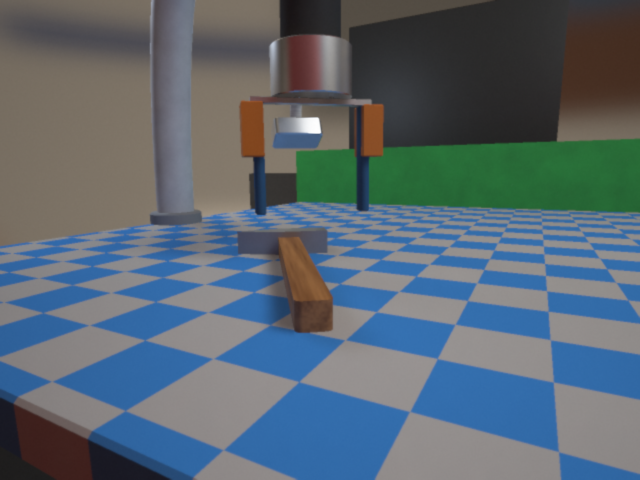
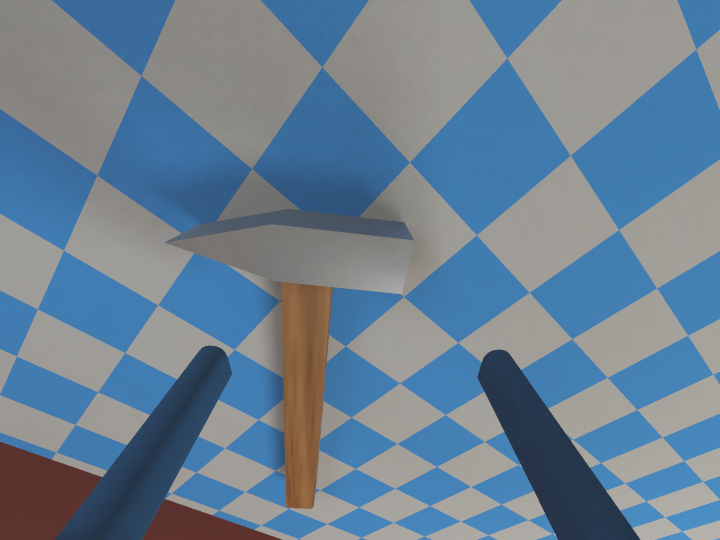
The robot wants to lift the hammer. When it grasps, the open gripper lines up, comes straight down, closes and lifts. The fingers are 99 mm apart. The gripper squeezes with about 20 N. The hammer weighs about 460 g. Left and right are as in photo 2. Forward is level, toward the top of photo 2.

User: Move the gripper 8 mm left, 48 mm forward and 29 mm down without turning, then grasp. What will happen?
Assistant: A finger hits the hammer on the way in.
